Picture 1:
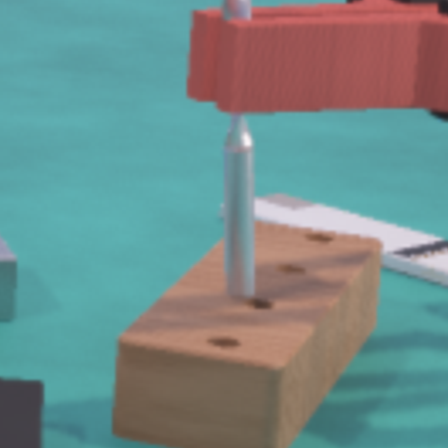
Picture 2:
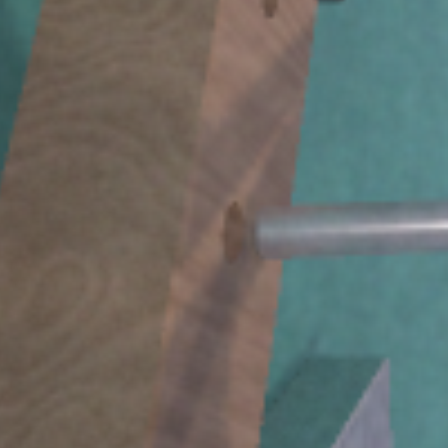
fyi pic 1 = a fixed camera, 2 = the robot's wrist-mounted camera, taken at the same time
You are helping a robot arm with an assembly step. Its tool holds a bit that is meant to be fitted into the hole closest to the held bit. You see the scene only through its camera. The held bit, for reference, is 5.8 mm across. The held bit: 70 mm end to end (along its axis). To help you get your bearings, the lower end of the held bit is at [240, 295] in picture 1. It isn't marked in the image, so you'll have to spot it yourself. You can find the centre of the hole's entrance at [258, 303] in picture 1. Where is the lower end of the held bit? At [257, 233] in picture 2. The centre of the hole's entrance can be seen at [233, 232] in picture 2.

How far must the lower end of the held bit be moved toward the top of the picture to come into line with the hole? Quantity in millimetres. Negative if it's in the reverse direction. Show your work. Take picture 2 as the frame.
Leading end at [257, 233], hole at [233, 232]
Gap along the axis ≈ 1.4 mm
Pushed straight in, it lands at [245, 233]
Its miss has a component of 0.1 px toward the bottom of the picture
Scale that way ≈ 9.37 px/mm
Offset = 0.1 / 9.37 = 0.0 mm
Answer: 0.0
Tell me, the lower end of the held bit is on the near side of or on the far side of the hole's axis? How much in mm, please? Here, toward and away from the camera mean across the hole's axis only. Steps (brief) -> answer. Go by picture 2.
Picture 2: leading end at [257, 233], hole at [233, 232]
Picture 1: leading end at [240, 295], hole at [258, 303]
Let g be the gap along the axis, d the offset away from picture 2's camera, and s the offset downward in picture 2
s ≈ 0.0 mm
In picture 2 it looks 2.6 mm out along the axis: 0.94 g + 0.33 d = 2.6
In picture 1 it looks -3.7 mm across the axis (right is positive): -1.0 d - 0.04 s = -3.7
Solving: g = 1.5 mm, d = 3.7 mm
Answer: Far side, 3.7 mm
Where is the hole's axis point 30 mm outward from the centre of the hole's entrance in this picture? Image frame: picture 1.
[270, 159]
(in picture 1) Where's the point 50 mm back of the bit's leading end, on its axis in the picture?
[237, 56]
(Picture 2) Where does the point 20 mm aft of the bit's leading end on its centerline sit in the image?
[439, 225]
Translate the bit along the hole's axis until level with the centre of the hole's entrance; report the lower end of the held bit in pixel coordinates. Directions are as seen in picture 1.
[239, 302]
